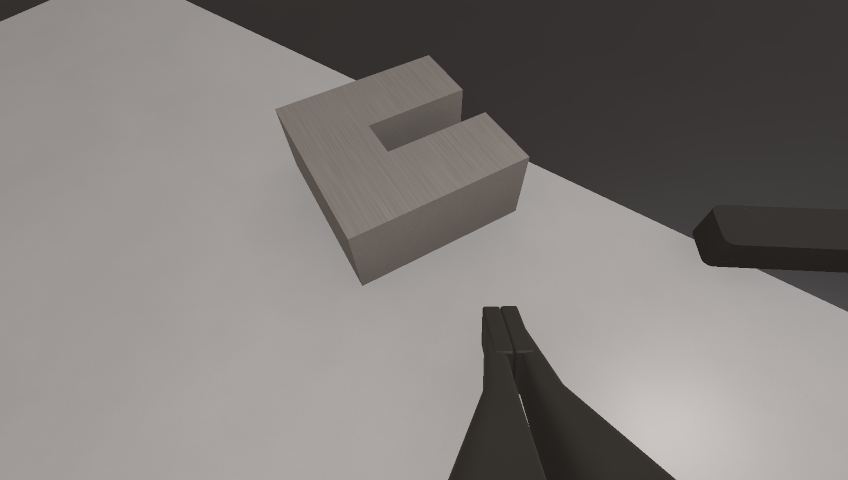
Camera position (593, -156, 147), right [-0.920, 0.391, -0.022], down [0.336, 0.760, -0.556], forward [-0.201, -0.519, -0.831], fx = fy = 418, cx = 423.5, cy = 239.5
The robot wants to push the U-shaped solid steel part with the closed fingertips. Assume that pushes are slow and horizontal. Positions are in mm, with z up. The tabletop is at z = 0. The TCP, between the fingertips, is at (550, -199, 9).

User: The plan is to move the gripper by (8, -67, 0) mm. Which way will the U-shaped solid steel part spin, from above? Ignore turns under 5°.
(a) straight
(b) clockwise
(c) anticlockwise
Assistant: a
